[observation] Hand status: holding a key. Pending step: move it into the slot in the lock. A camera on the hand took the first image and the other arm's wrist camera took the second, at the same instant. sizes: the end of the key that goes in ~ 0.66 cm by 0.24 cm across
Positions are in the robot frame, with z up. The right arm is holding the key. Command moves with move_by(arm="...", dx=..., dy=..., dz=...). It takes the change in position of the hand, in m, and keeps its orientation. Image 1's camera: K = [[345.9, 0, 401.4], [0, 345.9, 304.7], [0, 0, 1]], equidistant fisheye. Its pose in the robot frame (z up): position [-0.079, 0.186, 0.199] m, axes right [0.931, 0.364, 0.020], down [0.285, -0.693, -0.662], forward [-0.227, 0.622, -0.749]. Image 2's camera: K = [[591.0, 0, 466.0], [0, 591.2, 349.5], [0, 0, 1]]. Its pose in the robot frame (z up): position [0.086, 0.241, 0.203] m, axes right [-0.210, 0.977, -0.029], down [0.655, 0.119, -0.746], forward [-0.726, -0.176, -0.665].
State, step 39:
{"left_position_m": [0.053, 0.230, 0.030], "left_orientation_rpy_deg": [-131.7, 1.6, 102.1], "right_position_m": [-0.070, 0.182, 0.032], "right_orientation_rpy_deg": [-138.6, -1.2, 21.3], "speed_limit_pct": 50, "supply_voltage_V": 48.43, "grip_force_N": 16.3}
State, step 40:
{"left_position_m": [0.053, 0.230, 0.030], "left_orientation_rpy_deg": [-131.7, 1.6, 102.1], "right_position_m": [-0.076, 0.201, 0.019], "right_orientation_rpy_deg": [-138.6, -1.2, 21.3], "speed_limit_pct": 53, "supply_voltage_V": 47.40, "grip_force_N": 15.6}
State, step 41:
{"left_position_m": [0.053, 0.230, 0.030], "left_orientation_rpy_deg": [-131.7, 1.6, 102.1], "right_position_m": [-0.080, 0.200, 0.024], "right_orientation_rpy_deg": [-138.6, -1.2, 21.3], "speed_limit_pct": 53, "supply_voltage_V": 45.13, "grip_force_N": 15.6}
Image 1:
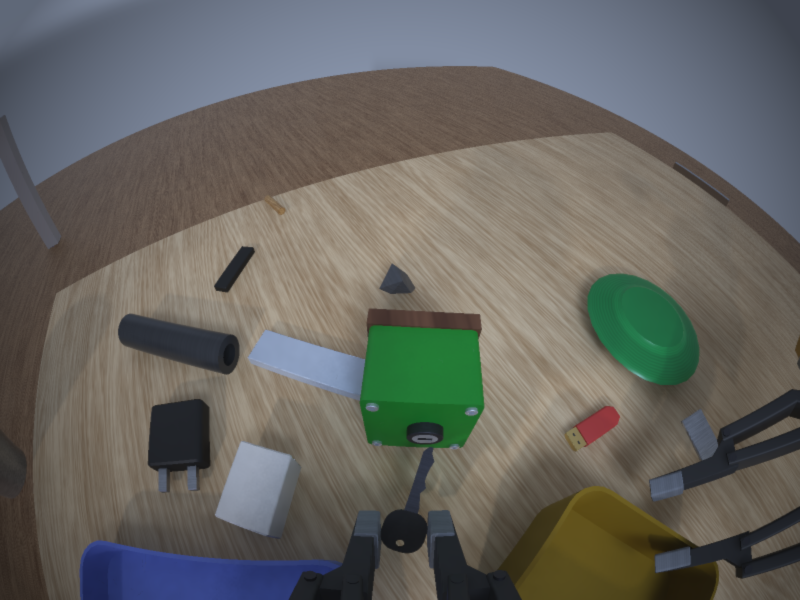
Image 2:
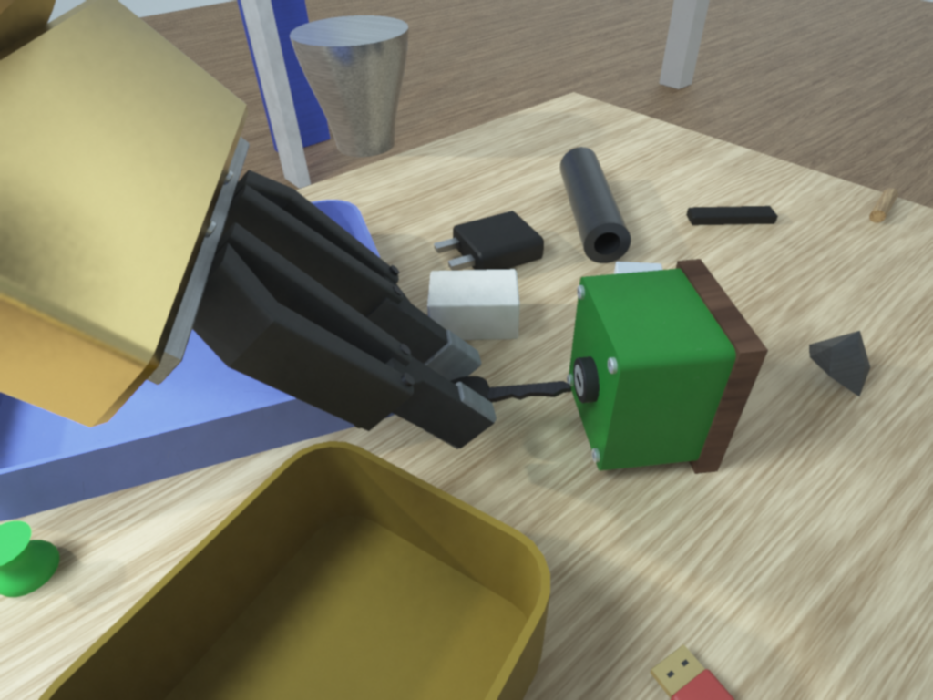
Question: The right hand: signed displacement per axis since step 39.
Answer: [-0.010, 0.018, -0.008]
